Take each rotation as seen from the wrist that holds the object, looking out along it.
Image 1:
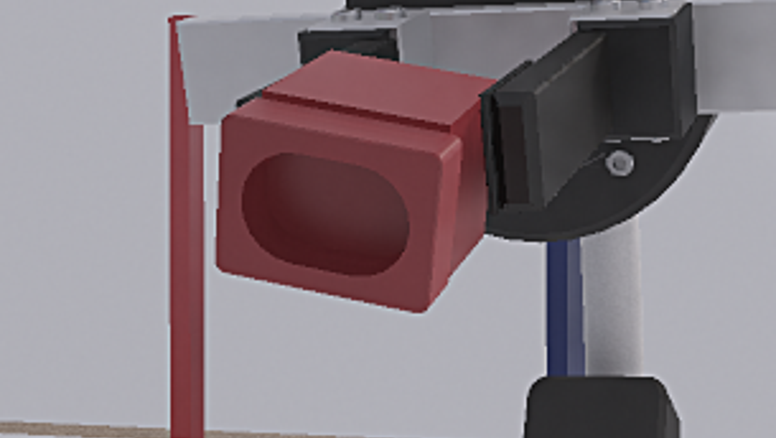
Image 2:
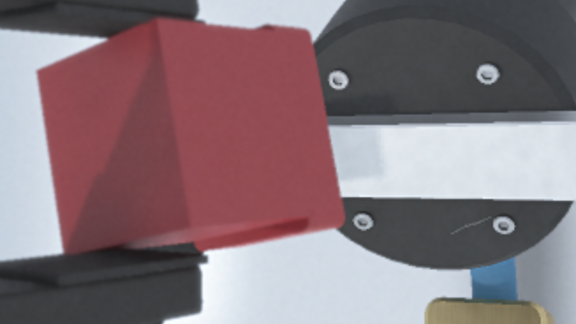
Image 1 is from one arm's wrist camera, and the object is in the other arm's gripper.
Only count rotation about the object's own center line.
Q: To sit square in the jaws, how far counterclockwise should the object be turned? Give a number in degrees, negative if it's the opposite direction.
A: -12
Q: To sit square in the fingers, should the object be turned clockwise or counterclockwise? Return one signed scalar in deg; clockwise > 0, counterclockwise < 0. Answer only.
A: 12
